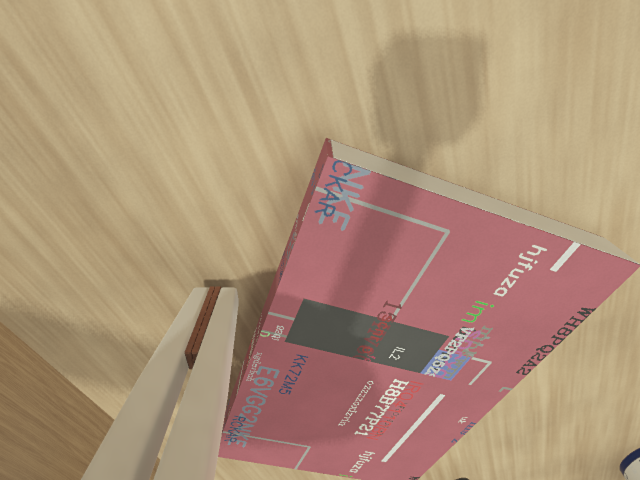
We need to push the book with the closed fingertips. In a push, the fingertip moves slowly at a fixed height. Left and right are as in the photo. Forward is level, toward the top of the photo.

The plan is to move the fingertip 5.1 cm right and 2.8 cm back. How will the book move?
It slides along with almost no turn.

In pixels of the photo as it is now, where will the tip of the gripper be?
(324, 334)

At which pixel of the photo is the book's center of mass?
(379, 362)

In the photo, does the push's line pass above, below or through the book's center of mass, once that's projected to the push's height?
Through it

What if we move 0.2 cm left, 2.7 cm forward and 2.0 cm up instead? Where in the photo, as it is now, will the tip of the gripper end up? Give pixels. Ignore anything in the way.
(188, 274)

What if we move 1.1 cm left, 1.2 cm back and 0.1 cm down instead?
(199, 311)
